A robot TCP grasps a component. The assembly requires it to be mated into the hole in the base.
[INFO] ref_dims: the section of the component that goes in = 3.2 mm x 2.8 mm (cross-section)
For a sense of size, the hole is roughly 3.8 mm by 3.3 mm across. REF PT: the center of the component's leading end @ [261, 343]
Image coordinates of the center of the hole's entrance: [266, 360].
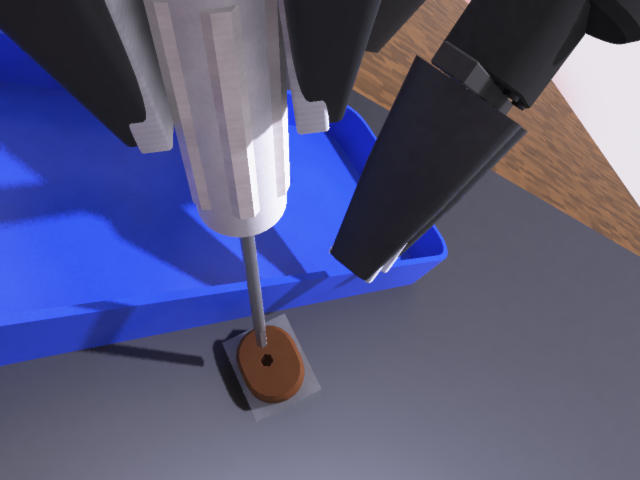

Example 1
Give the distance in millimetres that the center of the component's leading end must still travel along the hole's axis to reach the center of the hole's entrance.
Unclear when looking along the axis: roughly 0 to 17 mm. A look from the side would settle it.
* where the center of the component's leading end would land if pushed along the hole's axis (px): [263, 348]

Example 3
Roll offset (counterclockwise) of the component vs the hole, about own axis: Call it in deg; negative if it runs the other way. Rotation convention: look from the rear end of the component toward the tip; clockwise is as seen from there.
-20.2

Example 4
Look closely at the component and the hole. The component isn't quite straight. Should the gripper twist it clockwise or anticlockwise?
anticlockwise
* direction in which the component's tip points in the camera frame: [-0.02, 0.57, 0.82]

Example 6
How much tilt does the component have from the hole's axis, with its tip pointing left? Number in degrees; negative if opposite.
1.3

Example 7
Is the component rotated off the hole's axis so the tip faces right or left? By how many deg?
1.3° left

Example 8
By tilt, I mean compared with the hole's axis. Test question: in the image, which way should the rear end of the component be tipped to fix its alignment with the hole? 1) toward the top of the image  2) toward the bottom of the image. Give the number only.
2
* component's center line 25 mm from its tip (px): [255, 301]

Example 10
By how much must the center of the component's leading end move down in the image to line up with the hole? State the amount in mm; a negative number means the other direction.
3.5

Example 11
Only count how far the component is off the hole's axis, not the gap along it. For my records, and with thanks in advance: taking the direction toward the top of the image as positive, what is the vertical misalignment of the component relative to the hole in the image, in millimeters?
+3.5 mm

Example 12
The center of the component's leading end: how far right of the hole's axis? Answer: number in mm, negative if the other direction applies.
-1.0

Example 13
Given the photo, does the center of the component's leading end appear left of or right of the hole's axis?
left
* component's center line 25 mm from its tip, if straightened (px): [252, 316]
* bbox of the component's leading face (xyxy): [256, 338, 266, 348]
